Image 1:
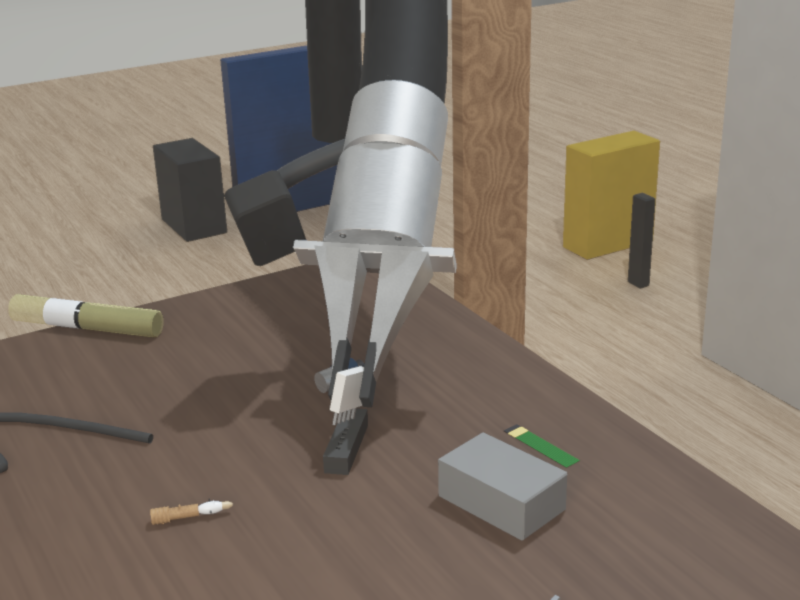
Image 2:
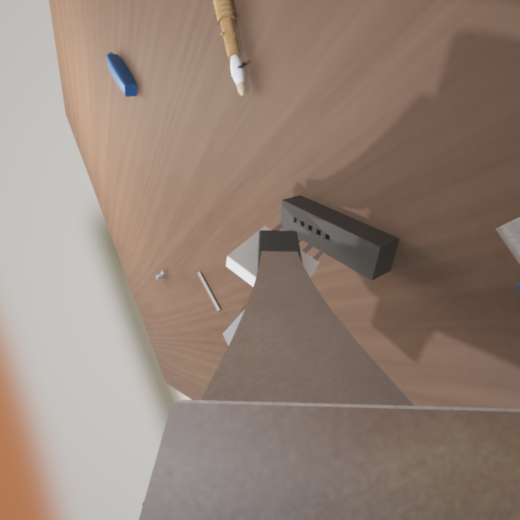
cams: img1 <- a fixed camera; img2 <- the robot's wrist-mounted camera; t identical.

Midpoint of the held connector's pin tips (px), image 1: (343, 421)
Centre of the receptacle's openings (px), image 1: (342, 438)
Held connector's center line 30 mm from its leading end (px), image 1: (353, 372)
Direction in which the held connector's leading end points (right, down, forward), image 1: [-0.19, 0.96, 0.19]
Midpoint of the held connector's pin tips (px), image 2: (301, 237)
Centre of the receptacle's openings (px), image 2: (309, 228)
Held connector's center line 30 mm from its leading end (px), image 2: (255, 280)
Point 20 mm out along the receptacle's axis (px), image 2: (273, 240)
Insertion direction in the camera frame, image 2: [0.81, -0.30, 0.50]
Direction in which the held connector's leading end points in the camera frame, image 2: [0.62, -0.54, 0.57]
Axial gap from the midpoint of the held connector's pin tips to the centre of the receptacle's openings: 9.0 mm
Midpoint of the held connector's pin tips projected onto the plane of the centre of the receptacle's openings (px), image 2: (317, 232)
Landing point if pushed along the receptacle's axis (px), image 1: (344, 434)
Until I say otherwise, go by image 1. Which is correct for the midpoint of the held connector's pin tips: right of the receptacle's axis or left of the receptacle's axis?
Right
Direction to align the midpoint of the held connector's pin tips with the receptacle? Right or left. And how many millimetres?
Left, 1.3 mm
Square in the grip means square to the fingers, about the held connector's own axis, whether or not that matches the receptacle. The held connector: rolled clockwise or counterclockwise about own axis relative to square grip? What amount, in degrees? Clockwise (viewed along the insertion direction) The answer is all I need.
Clockwise, 18°
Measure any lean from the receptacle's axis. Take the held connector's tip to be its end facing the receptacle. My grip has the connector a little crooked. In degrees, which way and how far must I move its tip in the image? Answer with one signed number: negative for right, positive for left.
-14°
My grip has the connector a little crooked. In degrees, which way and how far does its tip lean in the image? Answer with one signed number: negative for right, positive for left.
14°
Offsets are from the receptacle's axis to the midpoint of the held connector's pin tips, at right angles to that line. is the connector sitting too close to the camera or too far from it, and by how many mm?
too far from the camera, 4.1 mm
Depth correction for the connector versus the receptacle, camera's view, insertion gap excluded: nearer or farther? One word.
nearer
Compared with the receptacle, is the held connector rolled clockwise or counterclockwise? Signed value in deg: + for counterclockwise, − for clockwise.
-19
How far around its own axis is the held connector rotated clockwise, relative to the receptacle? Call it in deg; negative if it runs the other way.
+19
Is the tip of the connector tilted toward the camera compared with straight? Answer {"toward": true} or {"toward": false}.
{"toward": true}
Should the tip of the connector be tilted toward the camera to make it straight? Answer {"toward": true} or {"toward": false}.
{"toward": false}
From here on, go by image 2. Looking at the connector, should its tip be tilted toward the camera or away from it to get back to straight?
toward
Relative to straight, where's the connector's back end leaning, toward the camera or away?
It's leaning toward the camera.
